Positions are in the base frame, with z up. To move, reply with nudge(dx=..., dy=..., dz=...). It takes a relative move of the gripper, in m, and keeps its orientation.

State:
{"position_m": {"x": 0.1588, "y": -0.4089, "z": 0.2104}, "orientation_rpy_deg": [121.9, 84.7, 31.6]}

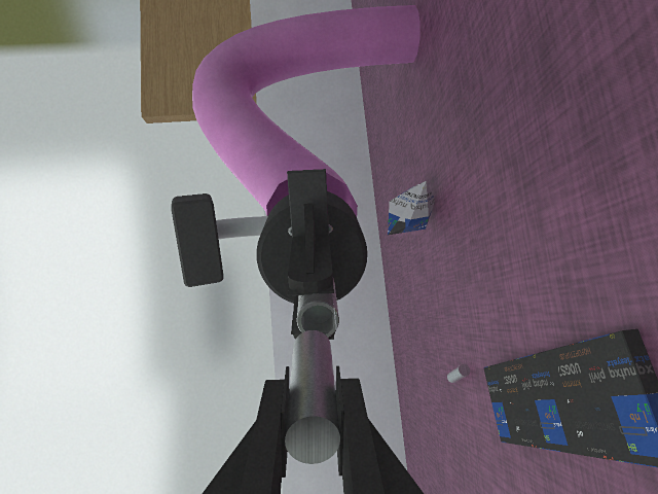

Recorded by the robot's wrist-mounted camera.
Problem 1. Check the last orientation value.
[121.9, 84.7, 31.6]
